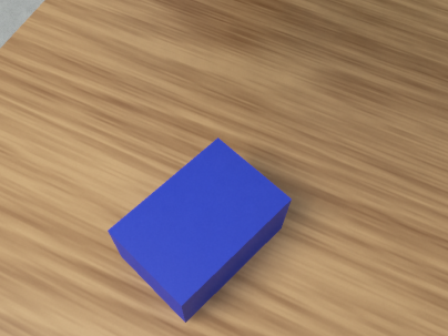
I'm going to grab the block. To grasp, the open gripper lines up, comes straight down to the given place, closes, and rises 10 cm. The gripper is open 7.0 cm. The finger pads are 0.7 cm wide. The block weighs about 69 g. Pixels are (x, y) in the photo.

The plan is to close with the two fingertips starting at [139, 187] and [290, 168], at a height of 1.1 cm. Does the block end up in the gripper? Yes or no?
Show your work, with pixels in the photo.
Way in: clear.
The fingers overlap it by 1.9 cm from their tips.
They meet a corner or a slope.
That's too steep for friction to hold.
Answer: No
